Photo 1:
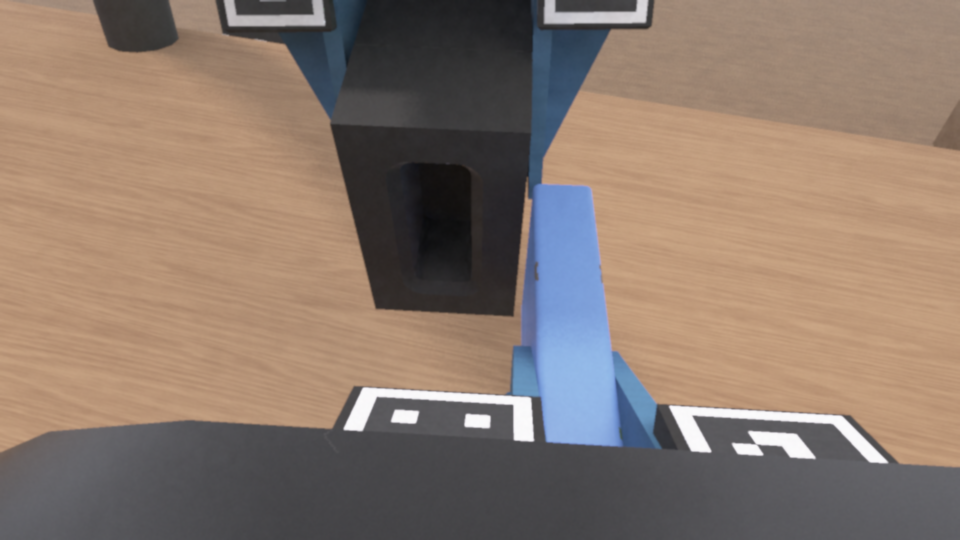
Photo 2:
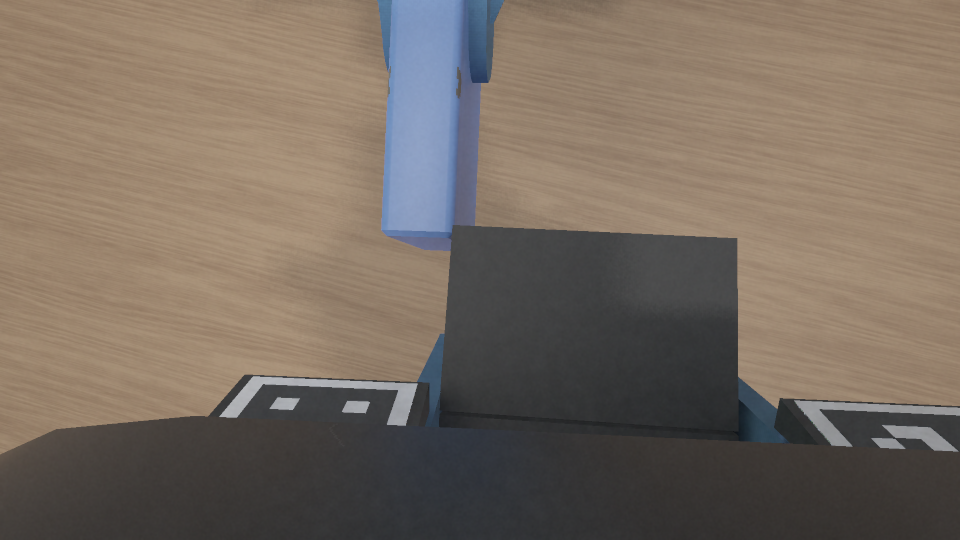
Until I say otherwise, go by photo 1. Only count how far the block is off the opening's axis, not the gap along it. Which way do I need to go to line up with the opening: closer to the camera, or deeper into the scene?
Deeper into the scene.
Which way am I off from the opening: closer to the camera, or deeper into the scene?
Closer to the camera.
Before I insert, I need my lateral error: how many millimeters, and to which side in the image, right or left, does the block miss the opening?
20 mm, right
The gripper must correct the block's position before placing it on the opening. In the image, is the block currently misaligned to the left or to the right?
To the right
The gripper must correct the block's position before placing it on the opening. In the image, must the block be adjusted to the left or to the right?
To the left
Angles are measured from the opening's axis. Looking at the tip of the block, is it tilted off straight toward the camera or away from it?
Away
